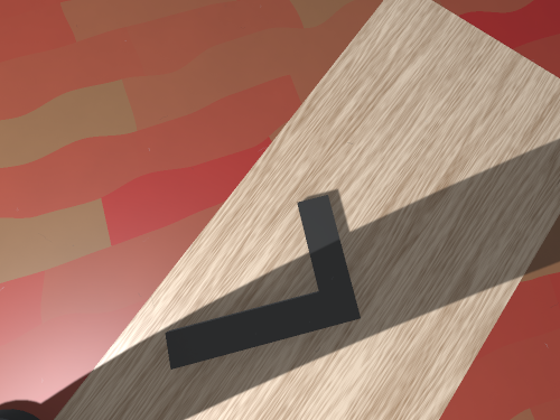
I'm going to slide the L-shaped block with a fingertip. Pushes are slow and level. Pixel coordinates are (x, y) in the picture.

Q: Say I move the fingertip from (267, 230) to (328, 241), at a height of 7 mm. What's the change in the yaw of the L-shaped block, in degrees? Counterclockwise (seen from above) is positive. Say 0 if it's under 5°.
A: -17
